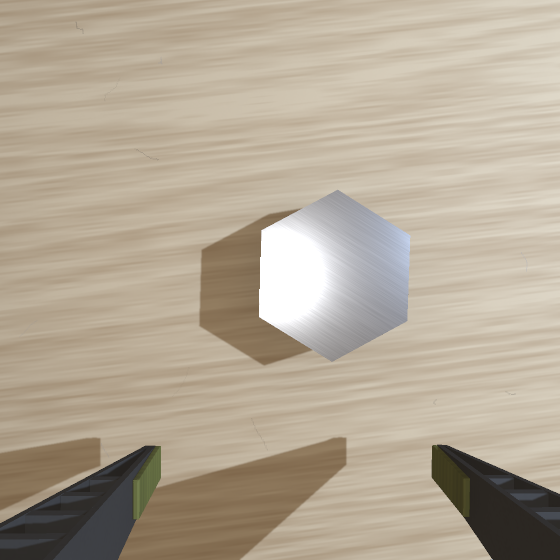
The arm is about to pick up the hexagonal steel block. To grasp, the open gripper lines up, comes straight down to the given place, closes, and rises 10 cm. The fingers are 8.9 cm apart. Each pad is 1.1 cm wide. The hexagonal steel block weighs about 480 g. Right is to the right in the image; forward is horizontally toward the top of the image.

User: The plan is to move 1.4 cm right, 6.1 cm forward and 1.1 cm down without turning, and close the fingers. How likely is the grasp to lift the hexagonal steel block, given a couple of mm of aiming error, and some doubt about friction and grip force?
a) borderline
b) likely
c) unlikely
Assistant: b

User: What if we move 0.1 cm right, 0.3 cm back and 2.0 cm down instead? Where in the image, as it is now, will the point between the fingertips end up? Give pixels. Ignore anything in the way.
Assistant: (295, 446)

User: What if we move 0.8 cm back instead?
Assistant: (297, 486)
